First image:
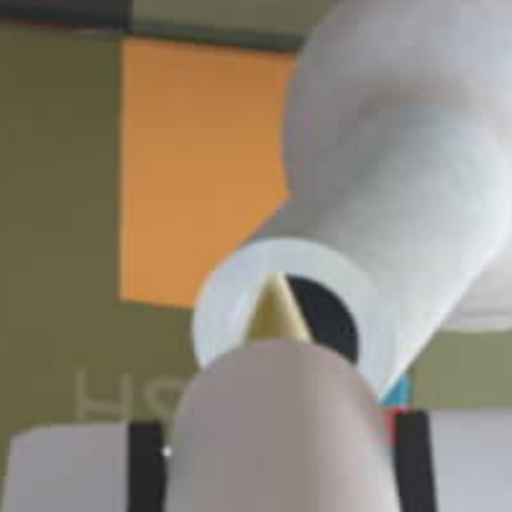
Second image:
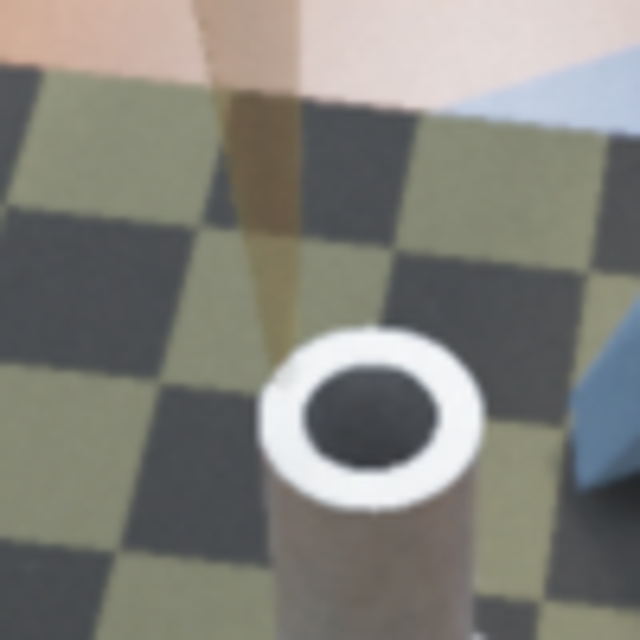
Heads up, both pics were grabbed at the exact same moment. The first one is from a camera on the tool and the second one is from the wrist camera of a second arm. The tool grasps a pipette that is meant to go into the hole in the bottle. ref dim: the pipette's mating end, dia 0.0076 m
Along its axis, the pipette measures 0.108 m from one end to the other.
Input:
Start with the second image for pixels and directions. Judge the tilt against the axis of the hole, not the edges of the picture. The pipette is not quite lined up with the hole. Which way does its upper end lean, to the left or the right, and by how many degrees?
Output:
To the left, 3°
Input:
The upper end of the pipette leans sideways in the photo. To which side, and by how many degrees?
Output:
Left, 3°
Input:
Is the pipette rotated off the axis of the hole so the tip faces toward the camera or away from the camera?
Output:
Toward
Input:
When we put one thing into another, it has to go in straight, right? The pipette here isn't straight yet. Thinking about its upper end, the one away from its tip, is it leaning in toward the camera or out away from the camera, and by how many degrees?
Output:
Out away from the camera, 18 degrees.
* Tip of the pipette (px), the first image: (272, 279)
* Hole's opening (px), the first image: (294, 340)
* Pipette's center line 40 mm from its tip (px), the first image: (279, 452)
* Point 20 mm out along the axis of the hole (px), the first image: (205, 439)
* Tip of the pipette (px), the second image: (285, 382)
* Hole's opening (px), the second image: (370, 417)
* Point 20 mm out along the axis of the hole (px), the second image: (367, 224)
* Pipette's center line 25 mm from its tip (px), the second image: (250, 49)
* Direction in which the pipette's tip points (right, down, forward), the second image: [0.02, 0.82, 0.57]
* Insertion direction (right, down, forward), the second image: [-0.06, 0.62, 0.78]
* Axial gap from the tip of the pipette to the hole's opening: 3.9 mm
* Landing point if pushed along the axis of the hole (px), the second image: (287, 417)
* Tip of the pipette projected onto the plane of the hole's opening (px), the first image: (289, 263)
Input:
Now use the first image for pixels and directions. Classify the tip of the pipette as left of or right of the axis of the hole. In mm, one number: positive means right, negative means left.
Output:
-0.3
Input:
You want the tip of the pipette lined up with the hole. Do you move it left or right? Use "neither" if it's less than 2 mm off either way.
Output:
neither
